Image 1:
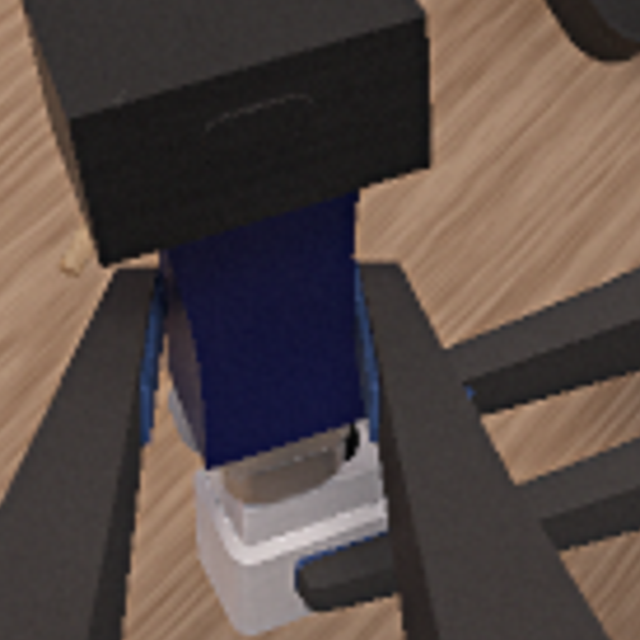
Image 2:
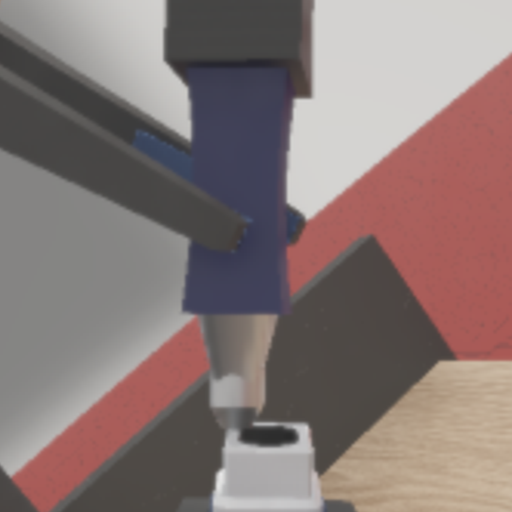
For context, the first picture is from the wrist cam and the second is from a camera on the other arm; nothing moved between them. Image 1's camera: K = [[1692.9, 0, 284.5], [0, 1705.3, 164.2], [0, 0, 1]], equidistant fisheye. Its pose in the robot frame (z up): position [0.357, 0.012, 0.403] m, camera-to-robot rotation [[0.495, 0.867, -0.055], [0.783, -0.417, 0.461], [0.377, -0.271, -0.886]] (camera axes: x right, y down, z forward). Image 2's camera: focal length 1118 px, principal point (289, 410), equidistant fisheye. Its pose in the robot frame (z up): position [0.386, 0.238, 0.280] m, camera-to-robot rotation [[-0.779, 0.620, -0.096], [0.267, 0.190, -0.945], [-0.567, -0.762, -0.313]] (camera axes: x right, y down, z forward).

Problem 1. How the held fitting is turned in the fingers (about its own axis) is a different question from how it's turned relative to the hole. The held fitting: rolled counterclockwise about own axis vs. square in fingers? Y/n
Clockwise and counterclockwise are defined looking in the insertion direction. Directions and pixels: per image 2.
yes

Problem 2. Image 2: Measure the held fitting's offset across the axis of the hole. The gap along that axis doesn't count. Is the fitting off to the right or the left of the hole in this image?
The left

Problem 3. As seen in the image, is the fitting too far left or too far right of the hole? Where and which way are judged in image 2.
Too far left

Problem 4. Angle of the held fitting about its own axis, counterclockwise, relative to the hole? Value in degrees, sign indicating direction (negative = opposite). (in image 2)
-5

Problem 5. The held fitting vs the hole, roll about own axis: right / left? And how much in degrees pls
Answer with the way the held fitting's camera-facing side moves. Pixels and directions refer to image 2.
left, 5 degrees

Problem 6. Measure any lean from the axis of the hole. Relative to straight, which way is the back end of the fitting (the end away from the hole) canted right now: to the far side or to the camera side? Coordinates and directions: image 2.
Far side

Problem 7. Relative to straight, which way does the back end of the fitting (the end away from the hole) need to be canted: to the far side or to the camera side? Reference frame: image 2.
Camera side

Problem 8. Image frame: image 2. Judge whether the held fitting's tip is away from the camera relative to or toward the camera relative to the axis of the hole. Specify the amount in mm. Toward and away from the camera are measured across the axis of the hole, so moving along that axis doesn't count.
away, 3.6 mm

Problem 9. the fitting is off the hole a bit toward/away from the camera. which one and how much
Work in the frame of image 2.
away, 3.6 mm
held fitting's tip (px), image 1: (285, 484)
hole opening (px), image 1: (297, 446)
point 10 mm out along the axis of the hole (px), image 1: (298, 388)
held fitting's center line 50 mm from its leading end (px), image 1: (237, 153)
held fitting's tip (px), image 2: (237, 426)
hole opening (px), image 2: (268, 435)
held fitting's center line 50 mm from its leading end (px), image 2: (243, 85)
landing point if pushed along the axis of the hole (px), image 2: (237, 429)
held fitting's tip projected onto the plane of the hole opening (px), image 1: (285, 487)

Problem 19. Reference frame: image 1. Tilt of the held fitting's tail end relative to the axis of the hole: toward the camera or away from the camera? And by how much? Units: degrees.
toward, 2 degrees

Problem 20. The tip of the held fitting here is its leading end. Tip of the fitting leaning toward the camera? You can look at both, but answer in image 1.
No
